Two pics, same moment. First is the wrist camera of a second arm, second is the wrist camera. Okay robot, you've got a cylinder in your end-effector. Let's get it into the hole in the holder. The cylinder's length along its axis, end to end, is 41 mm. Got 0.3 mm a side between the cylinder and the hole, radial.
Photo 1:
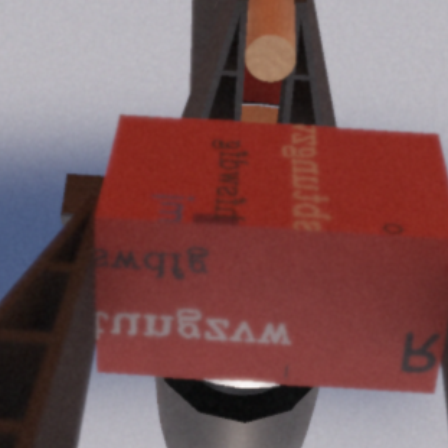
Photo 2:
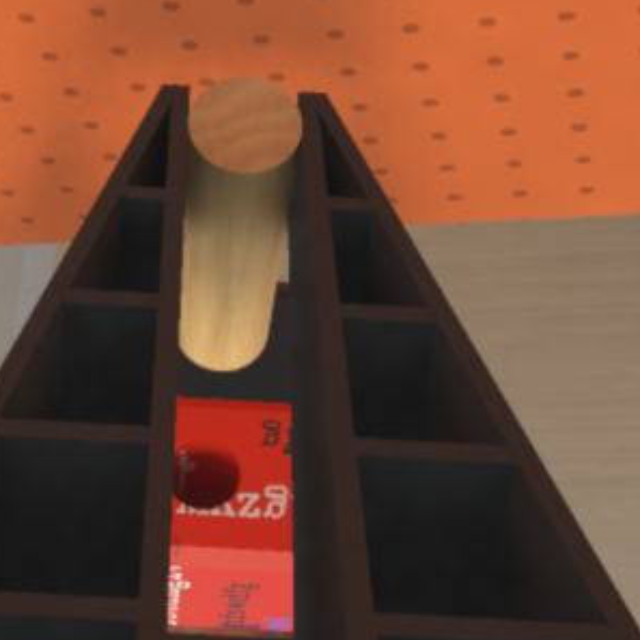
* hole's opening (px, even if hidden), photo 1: (269, 189)
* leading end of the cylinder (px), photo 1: (270, 58)
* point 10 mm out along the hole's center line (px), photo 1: (269, 156)
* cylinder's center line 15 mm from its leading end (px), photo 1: (271, 28)
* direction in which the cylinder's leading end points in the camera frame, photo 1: [-0.05, 0.55, -0.84]
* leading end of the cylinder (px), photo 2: (221, 328)
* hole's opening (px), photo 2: (203, 474)
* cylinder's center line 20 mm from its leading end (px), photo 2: (231, 240)
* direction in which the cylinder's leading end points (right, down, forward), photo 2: [-0.02, 0.49, 0.87]
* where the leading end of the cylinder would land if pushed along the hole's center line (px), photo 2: (199, 523)
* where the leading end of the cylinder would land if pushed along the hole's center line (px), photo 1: (267, 228)
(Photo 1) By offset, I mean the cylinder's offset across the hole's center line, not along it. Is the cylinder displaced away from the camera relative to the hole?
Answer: Yes
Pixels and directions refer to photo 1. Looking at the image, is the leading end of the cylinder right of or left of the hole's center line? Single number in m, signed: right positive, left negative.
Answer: -0.0001
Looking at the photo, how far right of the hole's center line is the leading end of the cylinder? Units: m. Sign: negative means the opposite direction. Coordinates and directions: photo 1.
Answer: -0.0001
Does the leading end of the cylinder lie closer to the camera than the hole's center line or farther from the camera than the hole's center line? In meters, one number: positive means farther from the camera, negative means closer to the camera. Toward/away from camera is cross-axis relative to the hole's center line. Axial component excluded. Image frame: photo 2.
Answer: -0.0071
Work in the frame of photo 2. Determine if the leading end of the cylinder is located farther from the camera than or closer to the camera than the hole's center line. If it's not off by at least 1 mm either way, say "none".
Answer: closer
